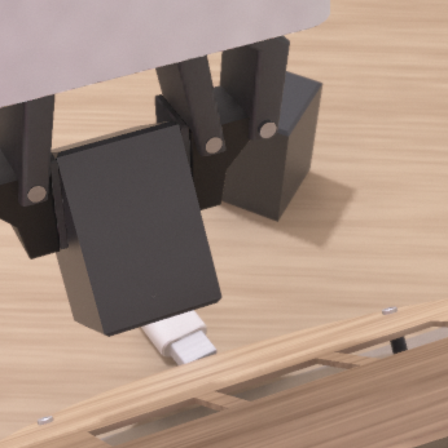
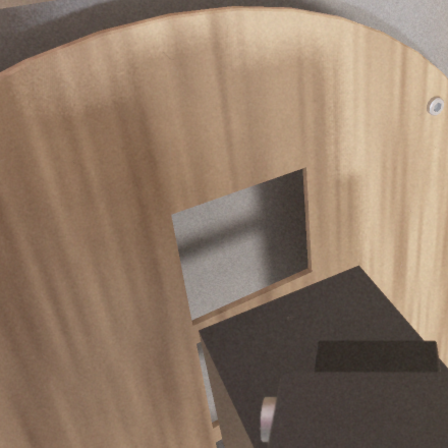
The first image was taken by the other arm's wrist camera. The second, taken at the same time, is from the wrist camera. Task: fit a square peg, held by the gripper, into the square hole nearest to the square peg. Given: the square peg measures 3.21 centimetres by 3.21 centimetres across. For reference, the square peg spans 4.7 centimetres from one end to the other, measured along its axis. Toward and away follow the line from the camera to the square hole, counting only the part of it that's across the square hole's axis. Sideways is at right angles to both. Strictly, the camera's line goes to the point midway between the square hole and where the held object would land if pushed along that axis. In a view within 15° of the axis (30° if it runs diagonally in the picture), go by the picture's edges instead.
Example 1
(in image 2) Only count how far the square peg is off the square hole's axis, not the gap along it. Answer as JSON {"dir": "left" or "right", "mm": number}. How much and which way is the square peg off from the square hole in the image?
{"dir": "left", "mm": 7}
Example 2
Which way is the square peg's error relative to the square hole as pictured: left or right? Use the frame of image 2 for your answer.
Left
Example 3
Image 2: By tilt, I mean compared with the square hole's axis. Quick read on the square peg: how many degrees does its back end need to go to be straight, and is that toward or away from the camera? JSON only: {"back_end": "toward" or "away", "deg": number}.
{"back_end": "away", "deg": 2}
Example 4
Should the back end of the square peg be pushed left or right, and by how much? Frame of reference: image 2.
Right, 4°
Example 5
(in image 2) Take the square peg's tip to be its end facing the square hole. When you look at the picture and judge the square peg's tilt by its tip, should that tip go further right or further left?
The tip should go further left.
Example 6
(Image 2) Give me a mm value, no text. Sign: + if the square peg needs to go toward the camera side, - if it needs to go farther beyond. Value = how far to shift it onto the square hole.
1
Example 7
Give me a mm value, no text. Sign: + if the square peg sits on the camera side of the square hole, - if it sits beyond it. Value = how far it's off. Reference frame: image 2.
-1
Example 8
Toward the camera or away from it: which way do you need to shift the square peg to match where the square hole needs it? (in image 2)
Toward
